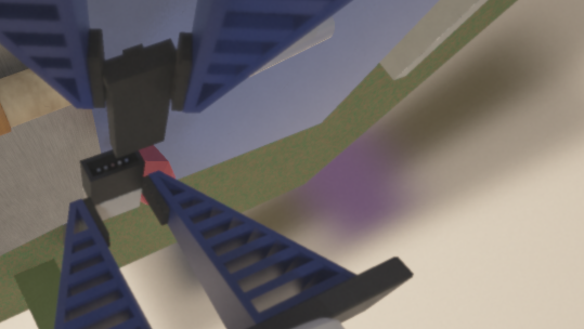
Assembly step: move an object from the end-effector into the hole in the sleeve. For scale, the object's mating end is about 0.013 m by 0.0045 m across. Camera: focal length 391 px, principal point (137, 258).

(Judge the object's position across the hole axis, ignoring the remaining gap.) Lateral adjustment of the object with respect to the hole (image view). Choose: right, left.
Left
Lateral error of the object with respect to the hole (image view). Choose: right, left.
Right
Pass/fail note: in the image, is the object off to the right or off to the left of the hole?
Off to the right
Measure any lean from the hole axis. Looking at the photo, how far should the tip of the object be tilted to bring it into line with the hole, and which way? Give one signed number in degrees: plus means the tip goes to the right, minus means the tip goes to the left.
-2°
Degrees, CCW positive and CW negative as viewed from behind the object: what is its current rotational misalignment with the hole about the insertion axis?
-3°
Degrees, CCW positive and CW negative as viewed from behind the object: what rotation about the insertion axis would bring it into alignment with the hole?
3°
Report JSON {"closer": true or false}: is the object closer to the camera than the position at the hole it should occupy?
{"closer": false}
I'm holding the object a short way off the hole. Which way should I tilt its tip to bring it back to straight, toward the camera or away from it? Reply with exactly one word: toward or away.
toward
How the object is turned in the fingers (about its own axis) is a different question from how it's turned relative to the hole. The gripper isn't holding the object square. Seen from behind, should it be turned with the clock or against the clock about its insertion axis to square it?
It should be turned with the clock.
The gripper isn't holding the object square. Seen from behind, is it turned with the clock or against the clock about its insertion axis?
It's turned against the clock.
